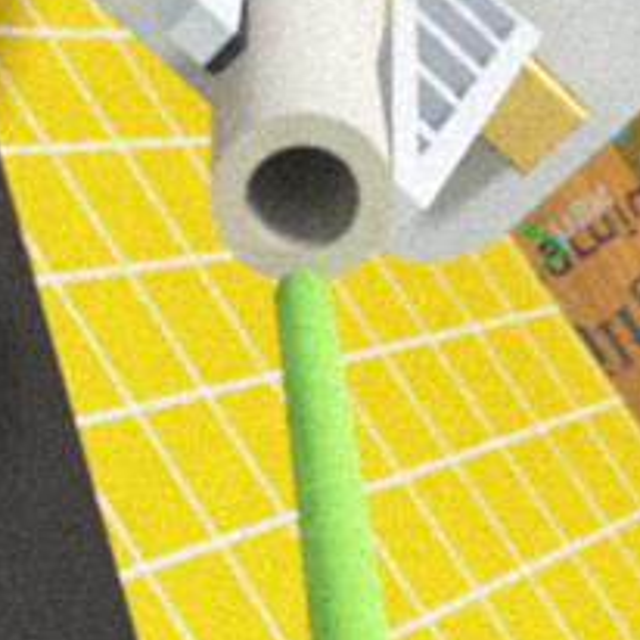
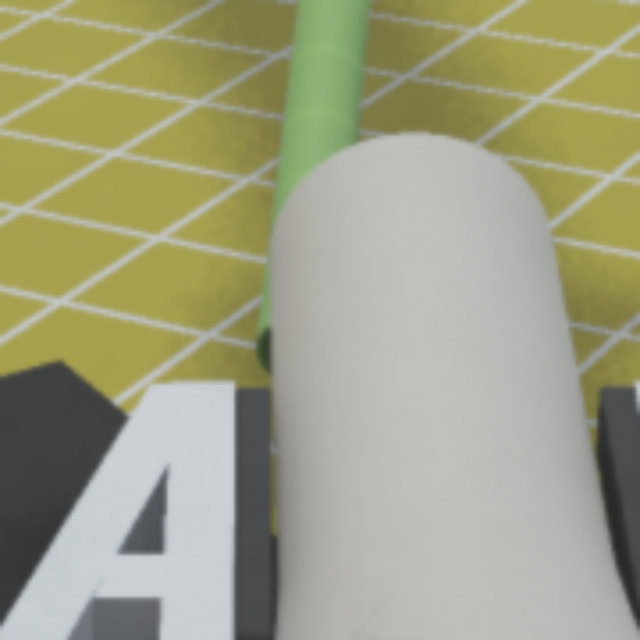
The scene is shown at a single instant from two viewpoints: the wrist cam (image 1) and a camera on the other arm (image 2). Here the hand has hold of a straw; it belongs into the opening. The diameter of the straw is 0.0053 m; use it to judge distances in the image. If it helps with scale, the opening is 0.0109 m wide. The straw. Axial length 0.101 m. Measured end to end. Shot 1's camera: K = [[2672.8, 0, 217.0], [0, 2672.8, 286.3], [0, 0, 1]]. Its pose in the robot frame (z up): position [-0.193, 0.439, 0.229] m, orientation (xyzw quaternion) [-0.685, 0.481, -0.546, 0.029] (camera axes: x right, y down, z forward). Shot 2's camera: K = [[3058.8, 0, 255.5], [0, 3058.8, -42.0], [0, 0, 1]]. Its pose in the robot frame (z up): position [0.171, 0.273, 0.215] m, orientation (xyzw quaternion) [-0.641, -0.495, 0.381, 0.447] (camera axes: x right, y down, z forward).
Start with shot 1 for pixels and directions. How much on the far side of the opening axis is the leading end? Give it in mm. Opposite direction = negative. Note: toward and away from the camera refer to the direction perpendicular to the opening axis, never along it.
10
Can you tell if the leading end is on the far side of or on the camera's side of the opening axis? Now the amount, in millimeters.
Far side, 10 mm
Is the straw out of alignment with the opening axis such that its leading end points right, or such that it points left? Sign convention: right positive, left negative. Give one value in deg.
-1
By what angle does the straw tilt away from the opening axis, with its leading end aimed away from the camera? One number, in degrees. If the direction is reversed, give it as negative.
8
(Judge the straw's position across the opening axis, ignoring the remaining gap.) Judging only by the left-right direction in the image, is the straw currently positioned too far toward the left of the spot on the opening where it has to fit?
Yes
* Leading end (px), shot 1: (301, 297)
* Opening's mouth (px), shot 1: (302, 198)
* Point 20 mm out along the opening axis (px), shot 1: (310, 289)
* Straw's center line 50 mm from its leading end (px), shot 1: (328, 490)
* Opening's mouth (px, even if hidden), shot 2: (410, 257)
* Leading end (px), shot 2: (297, 351)
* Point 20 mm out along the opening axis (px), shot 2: (393, 101)
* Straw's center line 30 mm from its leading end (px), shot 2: (325, 83)
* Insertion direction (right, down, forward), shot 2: [0.01, 0.43, -0.90]
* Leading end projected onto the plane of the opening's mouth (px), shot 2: (297, 356)
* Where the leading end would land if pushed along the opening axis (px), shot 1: (301, 294)
